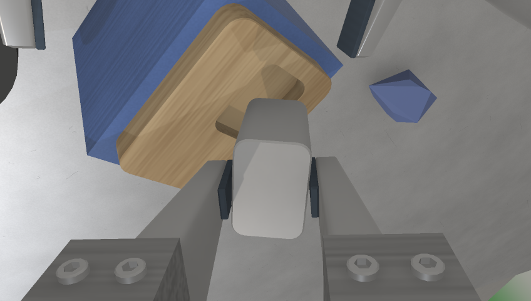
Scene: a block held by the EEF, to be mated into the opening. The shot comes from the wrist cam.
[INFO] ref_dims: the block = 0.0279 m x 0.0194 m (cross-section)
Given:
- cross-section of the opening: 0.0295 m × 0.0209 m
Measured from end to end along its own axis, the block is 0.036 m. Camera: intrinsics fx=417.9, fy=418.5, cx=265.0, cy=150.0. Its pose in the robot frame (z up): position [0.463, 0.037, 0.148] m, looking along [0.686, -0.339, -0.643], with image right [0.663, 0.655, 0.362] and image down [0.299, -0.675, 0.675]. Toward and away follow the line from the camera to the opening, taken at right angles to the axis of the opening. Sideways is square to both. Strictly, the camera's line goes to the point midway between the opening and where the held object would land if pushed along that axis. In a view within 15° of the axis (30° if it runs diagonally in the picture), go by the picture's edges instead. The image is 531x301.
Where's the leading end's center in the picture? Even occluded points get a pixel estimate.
(275, 139)
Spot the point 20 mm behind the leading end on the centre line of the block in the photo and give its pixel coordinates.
(272, 165)
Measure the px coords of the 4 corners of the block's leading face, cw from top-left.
(248, 98), (306, 102), (299, 177), (245, 173)
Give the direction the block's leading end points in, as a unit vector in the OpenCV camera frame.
[0.06, -0.40, 0.92]
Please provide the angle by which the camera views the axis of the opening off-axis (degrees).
44
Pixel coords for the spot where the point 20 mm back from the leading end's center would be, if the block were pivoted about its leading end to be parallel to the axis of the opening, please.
(300, 183)
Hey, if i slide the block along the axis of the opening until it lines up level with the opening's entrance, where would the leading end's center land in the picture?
(265, 122)
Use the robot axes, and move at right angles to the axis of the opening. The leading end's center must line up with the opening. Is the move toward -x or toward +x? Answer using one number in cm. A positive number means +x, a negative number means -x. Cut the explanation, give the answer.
-0.6
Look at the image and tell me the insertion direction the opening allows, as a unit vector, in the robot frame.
[0.00, 0.00, -1.00]
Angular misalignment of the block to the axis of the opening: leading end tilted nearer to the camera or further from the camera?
further
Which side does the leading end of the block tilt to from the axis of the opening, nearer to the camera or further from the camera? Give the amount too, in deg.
31° further
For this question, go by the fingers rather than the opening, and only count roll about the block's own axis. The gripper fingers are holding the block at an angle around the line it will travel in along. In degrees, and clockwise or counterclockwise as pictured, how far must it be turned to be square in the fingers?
7 degrees, counterclockwise
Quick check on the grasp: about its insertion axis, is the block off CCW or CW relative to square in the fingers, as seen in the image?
CW
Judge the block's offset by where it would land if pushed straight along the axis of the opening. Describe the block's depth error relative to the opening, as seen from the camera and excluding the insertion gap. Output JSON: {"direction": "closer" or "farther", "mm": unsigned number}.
{"direction": "farther", "mm": 7}
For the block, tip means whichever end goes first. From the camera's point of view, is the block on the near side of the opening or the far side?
The far side.
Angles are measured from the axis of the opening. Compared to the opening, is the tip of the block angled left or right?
Right.
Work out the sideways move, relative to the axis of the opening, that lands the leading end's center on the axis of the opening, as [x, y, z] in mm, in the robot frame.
[-6.4, 4.1, 0.0]
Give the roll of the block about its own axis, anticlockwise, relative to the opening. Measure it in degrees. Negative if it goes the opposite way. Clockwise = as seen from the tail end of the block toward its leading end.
38
